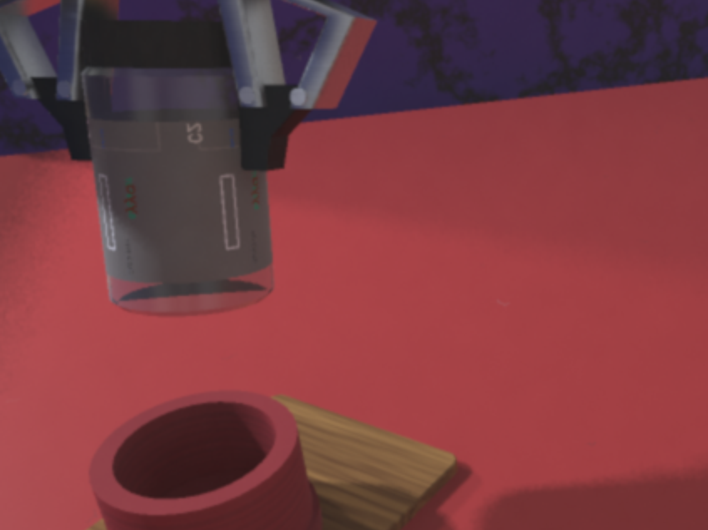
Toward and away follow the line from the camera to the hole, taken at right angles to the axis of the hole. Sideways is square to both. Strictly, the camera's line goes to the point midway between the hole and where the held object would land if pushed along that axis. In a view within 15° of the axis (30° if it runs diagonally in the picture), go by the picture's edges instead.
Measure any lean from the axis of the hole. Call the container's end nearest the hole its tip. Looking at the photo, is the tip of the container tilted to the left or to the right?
To the left.
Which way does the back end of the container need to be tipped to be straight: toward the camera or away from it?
The back end needs to be tipped toward the camera.
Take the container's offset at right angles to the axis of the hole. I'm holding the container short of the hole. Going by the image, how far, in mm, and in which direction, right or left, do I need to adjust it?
11.0 mm, left
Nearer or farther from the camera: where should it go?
nearer
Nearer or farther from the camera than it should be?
farther
